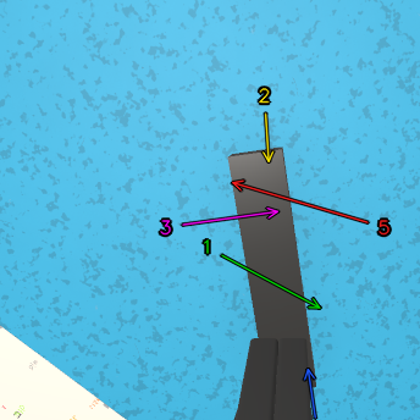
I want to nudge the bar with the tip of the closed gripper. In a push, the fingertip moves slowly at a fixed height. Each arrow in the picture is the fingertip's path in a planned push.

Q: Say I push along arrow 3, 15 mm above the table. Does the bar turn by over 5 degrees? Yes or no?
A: Yes
